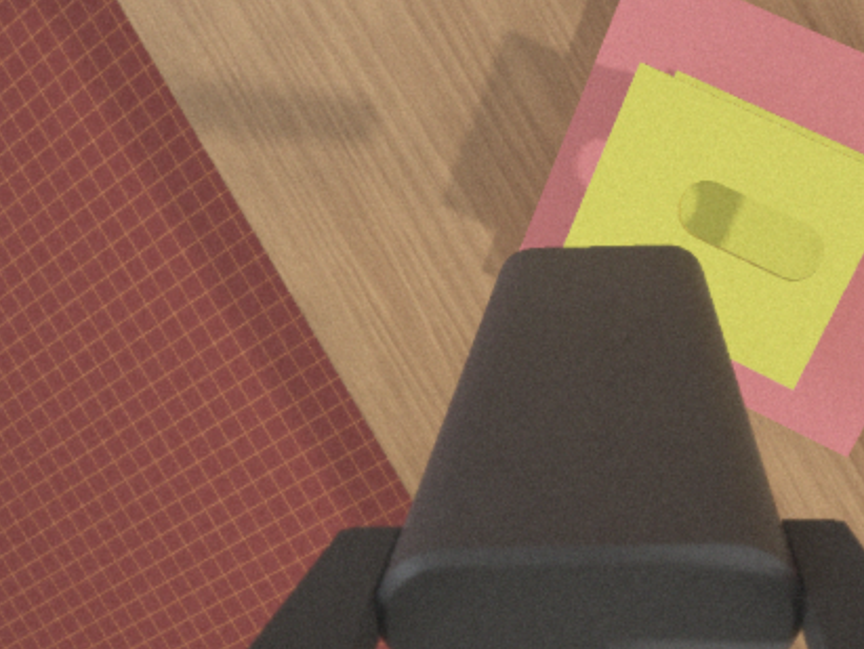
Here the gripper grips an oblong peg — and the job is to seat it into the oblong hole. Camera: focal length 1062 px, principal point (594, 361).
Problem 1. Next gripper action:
Swing the oblong peg's back end 15° left and 7° up in the image, pivoting on its leading end. Twist it 24° clockwise, as seen from its back end. Shift the oblong peg 17.8 mm right and 1.9 mm up in the image. Then push it straight in.
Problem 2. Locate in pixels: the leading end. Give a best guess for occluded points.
(601, 281)
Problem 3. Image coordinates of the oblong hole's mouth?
(749, 230)
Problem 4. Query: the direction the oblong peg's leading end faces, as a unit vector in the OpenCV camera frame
[0.02, -0.34, 0.94]
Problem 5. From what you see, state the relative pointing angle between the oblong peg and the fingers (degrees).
0
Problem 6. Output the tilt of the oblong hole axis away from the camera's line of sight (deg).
9
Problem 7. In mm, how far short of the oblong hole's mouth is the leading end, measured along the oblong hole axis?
Hard to tell when looking along the axis: about 81 to 111 mm. A side view would help.
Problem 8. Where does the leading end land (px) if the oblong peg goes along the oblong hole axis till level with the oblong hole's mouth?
(685, 235)
